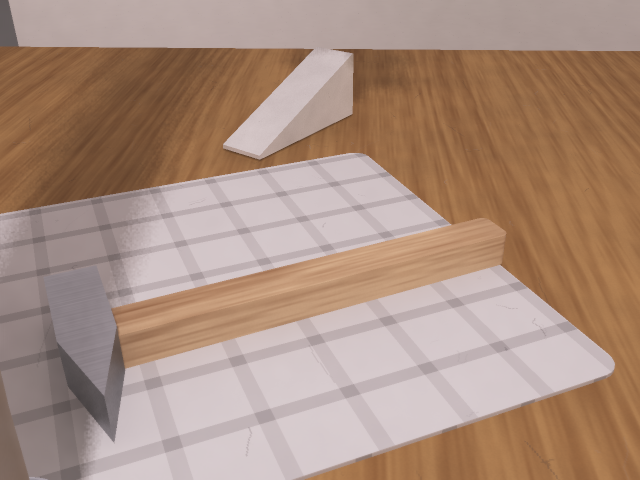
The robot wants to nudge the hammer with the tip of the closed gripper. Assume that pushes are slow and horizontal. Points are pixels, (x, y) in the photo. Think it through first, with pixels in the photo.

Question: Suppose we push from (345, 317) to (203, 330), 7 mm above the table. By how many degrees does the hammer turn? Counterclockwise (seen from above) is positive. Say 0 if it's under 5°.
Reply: Center of mass: (120, 328)
Looking along the push, its line passes 1 mm left of the center of mass.
The fingertip meets that side 74° from head-on, so it slides along it, and the force ends up right of the center of mass.
That turns it counterclockwise.
Answer: 14
